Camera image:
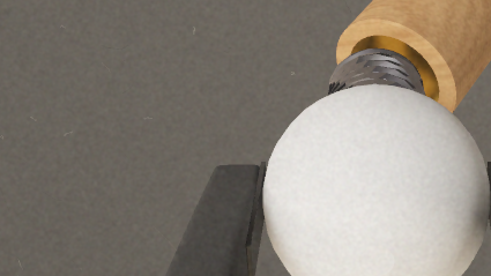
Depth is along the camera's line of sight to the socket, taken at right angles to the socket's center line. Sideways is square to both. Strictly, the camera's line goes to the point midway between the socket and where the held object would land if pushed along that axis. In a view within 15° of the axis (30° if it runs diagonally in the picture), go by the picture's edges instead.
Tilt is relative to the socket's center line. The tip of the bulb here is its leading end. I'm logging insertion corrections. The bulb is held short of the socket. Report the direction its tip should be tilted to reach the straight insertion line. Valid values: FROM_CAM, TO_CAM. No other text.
TO_CAM

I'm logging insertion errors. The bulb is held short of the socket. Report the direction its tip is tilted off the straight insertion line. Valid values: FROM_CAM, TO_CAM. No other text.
FROM_CAM

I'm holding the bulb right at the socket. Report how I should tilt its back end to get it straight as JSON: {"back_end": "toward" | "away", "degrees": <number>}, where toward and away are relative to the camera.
{"back_end": "away", "degrees": 29.7}

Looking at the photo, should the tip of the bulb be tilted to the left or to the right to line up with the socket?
To the right.

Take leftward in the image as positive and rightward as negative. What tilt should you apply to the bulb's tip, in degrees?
-15.3°

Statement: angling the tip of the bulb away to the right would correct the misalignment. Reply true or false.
true

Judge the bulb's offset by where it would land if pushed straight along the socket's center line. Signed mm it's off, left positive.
0.9 mm

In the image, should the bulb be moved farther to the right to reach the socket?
Yes

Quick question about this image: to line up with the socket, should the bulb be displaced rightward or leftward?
It should be displaced rightward.

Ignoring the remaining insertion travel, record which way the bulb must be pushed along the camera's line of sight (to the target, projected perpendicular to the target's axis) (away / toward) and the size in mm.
Away, 0.7 mm

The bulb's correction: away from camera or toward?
Away from the camera.
